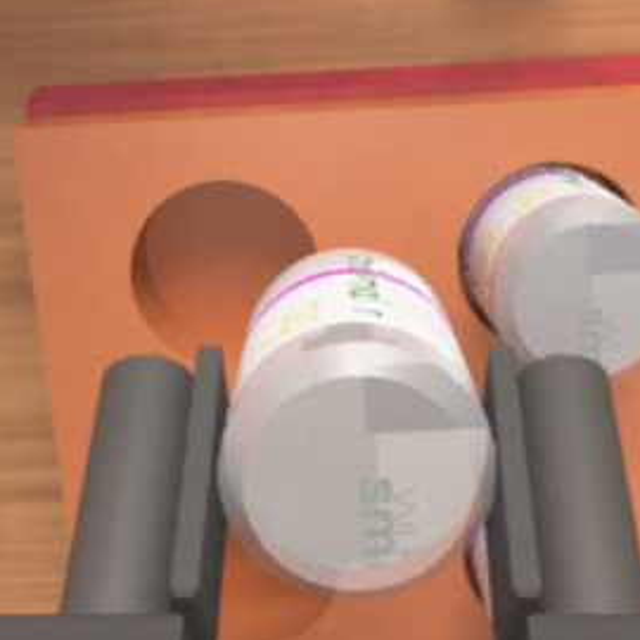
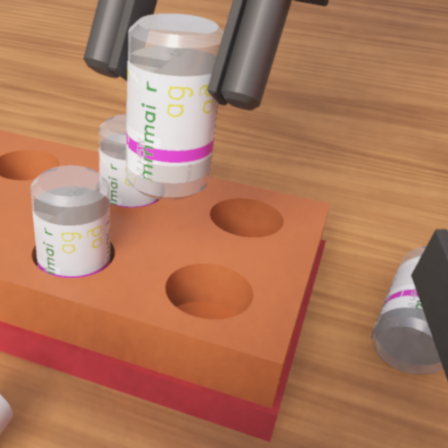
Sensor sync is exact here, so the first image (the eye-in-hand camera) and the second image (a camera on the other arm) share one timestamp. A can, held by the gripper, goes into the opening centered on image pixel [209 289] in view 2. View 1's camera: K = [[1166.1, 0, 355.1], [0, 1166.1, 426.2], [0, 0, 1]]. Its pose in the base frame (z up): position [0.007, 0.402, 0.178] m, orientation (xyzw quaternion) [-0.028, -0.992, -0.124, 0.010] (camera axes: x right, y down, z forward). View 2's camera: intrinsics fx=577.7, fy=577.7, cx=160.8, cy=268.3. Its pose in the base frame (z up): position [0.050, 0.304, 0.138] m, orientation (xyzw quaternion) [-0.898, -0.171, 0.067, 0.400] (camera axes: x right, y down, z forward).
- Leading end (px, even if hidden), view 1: (348, 344)
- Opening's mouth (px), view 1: (226, 276)
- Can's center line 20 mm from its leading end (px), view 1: (352, 403)
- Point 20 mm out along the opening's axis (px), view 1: (213, 313)
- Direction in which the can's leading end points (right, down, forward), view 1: [-0.02, -0.34, 0.94]
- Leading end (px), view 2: (166, 182)
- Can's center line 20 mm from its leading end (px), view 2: (172, 110)
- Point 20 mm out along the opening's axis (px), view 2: (216, 231)
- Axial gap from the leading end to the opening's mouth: 30 mm
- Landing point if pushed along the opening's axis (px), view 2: (161, 272)
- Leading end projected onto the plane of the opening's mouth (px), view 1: (343, 284)

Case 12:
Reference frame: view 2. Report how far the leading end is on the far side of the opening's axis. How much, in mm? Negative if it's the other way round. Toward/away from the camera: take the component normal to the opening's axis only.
+6

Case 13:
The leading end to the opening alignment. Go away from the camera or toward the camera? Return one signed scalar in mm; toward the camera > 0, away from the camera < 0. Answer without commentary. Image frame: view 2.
+6

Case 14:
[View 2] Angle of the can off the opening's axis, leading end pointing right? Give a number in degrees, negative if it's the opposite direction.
0
